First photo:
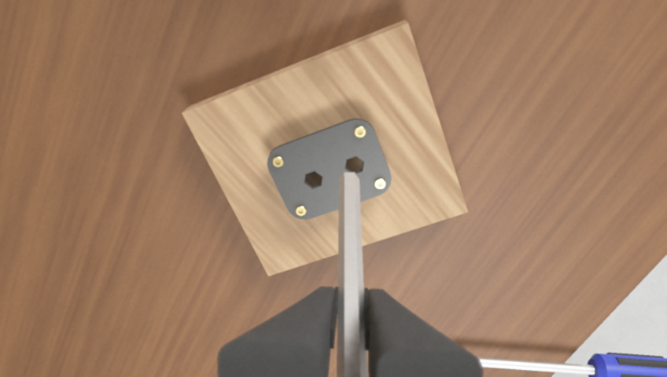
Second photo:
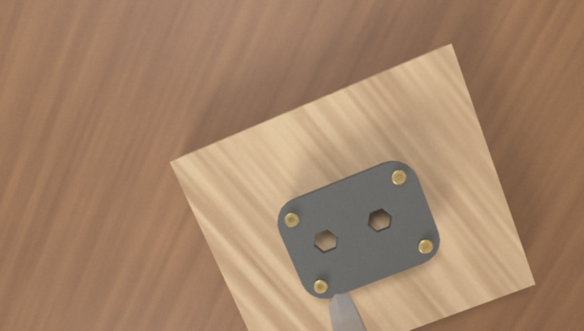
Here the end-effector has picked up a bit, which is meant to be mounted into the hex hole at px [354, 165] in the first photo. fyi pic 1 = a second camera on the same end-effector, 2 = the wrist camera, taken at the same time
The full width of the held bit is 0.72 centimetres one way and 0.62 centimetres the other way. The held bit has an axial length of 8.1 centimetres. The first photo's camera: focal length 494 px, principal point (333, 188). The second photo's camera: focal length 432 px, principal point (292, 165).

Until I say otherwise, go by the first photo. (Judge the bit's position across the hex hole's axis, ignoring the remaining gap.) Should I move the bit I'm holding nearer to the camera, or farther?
I should move it farther.

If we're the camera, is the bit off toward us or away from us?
toward us

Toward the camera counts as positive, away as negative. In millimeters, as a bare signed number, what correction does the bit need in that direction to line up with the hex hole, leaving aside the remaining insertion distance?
-6.9

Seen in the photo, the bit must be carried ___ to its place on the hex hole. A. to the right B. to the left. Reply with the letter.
A

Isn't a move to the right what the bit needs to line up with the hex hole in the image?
Yes

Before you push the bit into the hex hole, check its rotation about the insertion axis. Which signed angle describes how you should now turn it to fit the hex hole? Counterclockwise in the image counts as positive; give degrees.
+22.3°

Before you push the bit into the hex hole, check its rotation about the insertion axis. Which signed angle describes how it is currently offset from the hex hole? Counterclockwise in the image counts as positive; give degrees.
-22.3°

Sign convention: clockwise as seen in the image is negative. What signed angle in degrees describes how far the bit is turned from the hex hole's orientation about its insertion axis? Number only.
-22.3

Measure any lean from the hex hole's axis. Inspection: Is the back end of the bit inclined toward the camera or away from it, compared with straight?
The back end is inclined 14.2° away from the camera.

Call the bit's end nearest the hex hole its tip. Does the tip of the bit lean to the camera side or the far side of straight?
It leans to the camera side, by 14.2°.

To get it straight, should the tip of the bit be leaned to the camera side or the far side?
Lean it 14.2° to the far side.
